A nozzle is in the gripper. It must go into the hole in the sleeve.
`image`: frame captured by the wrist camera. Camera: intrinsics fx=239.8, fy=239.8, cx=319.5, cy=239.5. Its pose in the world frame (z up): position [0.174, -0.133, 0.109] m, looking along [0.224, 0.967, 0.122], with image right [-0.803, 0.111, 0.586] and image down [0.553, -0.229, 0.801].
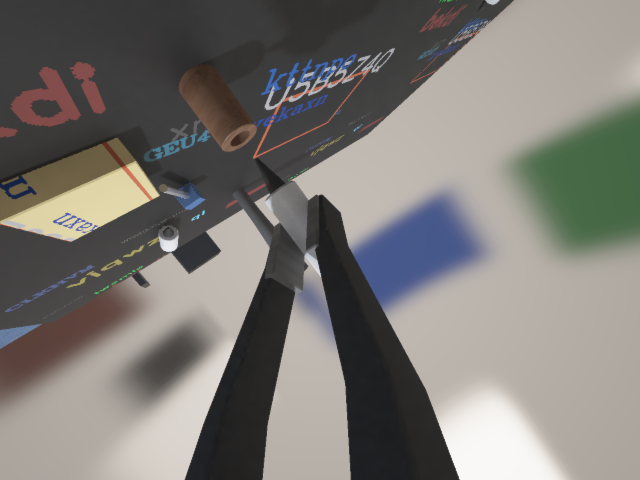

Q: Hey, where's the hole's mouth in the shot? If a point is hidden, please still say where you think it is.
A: [240, 138]

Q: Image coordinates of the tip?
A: [256, 159]

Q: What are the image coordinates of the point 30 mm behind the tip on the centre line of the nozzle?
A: [293, 210]

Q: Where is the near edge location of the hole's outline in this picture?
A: [237, 134]

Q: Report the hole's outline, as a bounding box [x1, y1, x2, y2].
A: [230, 130, 250, 146]

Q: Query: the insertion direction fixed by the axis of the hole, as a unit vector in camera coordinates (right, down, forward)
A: [-0.59, -0.80, -0.12]

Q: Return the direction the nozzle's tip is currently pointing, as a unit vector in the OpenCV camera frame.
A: [-0.59, -0.80, -0.12]

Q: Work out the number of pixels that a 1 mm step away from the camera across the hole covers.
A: 0.9

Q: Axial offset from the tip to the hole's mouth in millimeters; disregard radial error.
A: 11.7 mm

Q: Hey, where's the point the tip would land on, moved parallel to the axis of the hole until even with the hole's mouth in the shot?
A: [240, 138]

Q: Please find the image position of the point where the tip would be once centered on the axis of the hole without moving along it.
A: [255, 159]

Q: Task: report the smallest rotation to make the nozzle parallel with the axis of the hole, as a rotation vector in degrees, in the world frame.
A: [0, 0, 0]

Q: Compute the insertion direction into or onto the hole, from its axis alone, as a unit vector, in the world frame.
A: [0.00, 0.00, -1.00]

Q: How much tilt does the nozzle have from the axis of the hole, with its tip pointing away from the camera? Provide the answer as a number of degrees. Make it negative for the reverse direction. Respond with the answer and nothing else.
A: 0

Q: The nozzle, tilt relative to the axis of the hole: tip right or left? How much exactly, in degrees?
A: 0°

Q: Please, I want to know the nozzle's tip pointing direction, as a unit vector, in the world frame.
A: [0.00, 0.00, -1.00]
